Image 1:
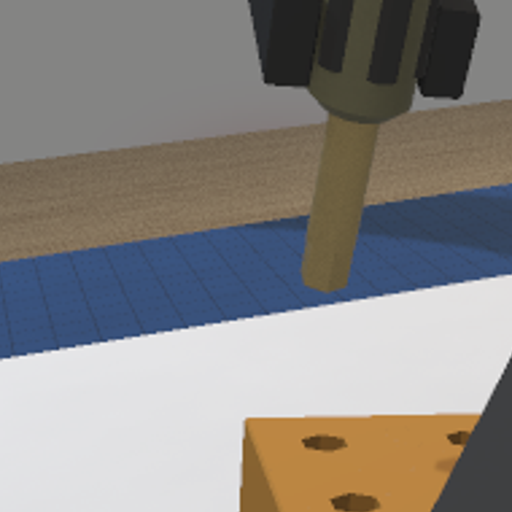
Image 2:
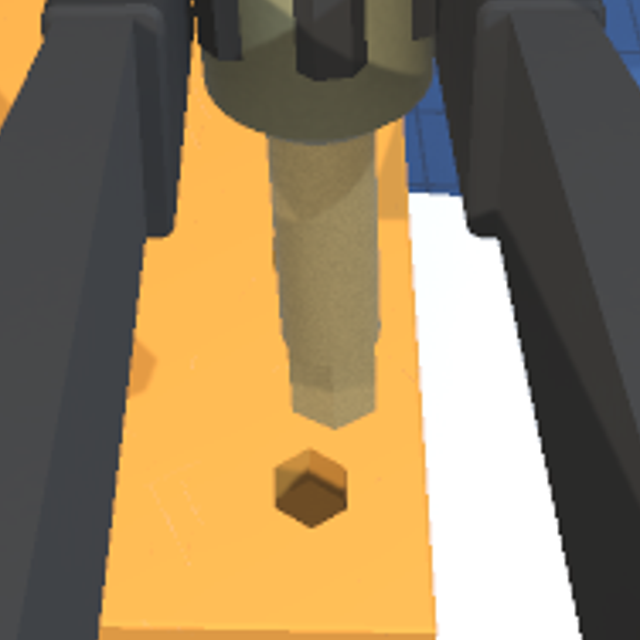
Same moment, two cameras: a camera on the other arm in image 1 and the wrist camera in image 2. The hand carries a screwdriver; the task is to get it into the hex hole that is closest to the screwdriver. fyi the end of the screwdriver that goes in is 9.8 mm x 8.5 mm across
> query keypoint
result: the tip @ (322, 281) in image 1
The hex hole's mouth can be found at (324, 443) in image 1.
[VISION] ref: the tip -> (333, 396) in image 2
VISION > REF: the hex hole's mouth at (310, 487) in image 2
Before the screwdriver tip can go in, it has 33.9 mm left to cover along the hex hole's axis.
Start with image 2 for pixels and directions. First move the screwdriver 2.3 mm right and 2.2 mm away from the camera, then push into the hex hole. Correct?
Not yet. That move goes the wrong way. Tilt the screwdriver's tail end 3° right and 18° towards the camera, pivoting on its tip. Shift the screwdriver 2.3 mm left and 2.2 mm away from the camera. Then push it straight in.
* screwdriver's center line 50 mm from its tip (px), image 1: (366, 55)
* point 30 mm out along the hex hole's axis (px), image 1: (334, 303)
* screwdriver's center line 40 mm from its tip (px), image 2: (318, 89)
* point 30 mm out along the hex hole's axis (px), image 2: (312, 390)
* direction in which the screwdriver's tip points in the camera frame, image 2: [0.10, 0.82, 0.56]
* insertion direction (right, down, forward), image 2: [0.08, 0.60, 0.80]
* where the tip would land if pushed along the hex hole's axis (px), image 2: (329, 506)
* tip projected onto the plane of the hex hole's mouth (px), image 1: (312, 439)
